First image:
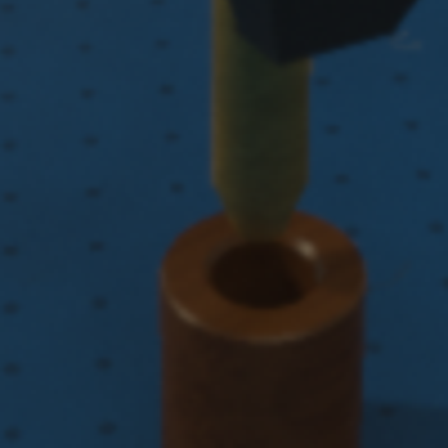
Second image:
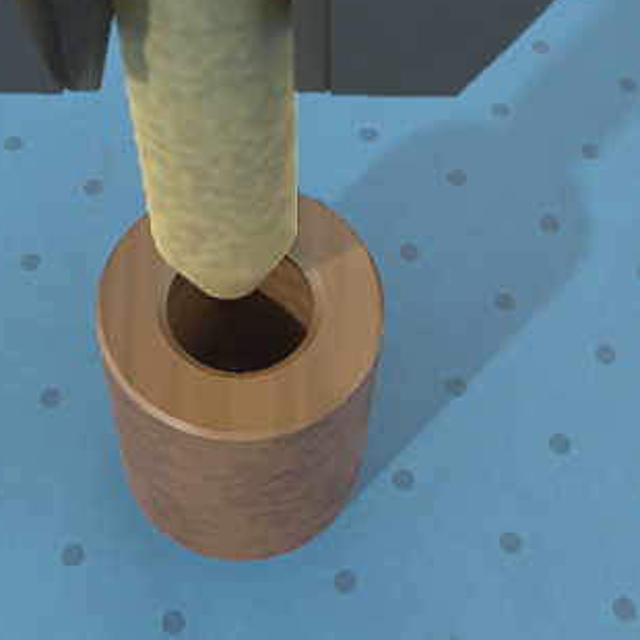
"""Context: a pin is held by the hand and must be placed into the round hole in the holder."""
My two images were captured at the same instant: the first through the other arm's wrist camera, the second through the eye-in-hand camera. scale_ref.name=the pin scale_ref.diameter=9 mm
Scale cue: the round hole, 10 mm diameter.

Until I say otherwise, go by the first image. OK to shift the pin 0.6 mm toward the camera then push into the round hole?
Not yet. Tilt the pin's tail end 2° toward the camera, pivoting on its tip. Then make that move, and slide it straight in.
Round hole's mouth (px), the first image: [263, 268]
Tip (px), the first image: [260, 226]
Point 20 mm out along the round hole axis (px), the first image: [266, 91]
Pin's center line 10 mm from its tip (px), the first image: [260, 136]
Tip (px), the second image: [228, 265]
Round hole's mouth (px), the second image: [240, 299]
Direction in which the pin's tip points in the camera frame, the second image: [0.03, 0.63, 0.78]
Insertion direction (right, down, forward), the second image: [0.00, 0.62, 0.79]
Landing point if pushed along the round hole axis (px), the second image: [229, 298]
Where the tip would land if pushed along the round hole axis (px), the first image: [259, 264]
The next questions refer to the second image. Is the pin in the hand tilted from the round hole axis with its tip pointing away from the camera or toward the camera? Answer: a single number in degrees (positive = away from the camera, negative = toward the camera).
-1
